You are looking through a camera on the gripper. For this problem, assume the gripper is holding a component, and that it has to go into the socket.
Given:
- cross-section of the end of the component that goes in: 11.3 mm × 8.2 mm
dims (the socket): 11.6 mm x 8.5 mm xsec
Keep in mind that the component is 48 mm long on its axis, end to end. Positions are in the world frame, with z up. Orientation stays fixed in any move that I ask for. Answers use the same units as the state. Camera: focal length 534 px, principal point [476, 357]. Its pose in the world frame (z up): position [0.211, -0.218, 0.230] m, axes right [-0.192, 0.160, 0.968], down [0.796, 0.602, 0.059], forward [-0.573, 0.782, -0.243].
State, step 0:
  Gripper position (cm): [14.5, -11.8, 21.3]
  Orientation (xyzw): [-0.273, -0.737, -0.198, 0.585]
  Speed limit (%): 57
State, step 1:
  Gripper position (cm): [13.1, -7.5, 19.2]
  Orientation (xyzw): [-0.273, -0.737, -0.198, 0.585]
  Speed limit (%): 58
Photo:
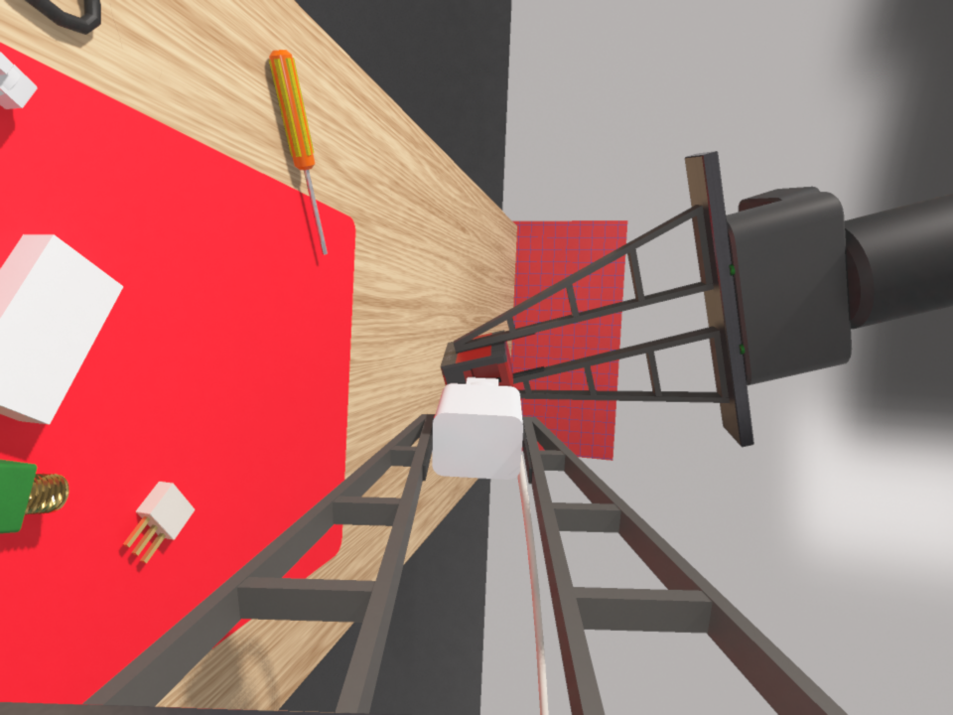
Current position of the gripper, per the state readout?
[13.1, -7.5, 19.2]

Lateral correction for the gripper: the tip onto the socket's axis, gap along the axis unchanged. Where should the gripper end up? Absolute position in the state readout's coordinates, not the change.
[13.4, -7.1, 19.3]
